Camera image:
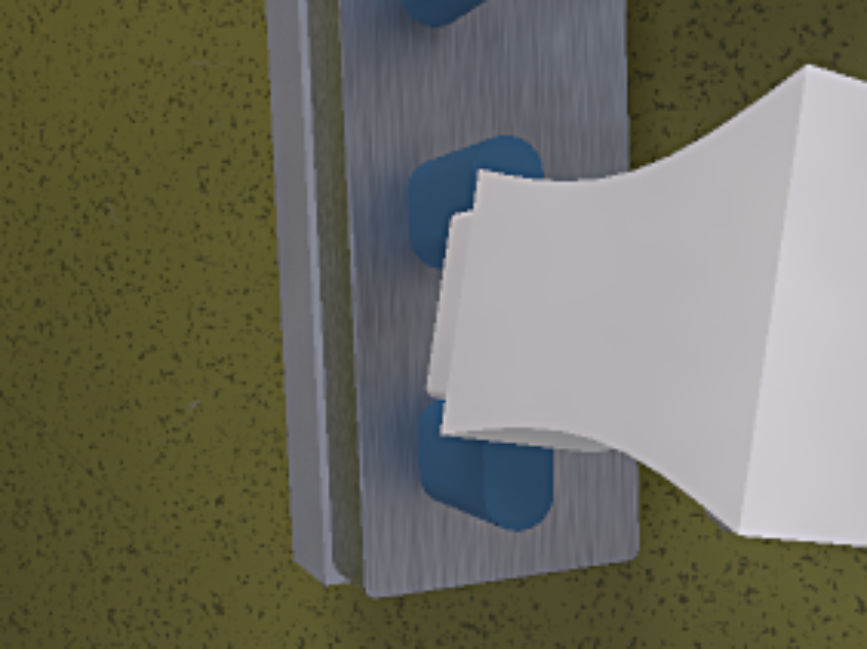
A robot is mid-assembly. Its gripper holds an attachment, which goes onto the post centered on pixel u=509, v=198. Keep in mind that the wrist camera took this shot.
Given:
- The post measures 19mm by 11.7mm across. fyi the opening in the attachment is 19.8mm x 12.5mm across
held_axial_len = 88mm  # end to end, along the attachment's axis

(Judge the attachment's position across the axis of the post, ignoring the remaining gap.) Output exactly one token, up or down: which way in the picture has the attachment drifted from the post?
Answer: down

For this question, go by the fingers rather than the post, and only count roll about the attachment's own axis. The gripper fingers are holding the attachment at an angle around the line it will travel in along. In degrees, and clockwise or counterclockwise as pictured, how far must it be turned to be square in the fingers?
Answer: 10.8 degrees, counterclockwise

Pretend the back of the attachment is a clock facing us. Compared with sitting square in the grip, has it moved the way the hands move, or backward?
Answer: It has moved the way the hands move, 10.8°.

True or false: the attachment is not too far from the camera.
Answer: True

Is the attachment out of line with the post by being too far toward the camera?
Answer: Yes

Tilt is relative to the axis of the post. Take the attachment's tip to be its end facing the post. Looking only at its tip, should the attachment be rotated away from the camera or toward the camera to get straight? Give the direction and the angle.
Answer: Toward the camera, 2.6°

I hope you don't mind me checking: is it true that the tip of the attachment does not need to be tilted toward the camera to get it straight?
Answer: No

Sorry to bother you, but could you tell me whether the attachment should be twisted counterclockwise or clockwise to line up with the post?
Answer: Counterclockwise

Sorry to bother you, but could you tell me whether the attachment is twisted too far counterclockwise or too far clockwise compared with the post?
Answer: Clockwise
